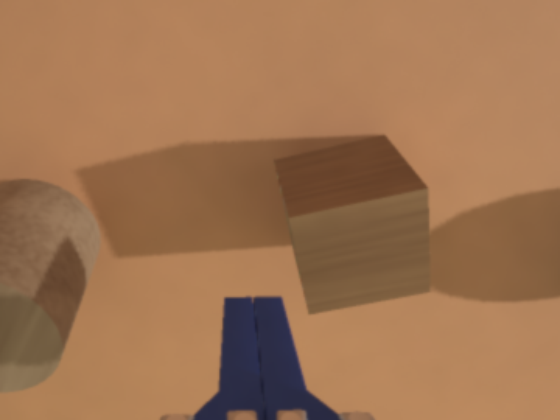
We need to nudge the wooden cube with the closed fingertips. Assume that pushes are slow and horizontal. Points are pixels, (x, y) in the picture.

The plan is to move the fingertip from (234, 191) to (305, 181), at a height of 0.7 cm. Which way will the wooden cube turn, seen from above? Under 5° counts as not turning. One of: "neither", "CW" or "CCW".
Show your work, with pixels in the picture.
In the picture, it goes mostly right.
The center of mass is at (347, 222). Projected to the push's height, it's at (338, 202).
The push's line passes above the center of mass.
Pushing right, above the center of mass, turns it clockwise.
Answer: CW
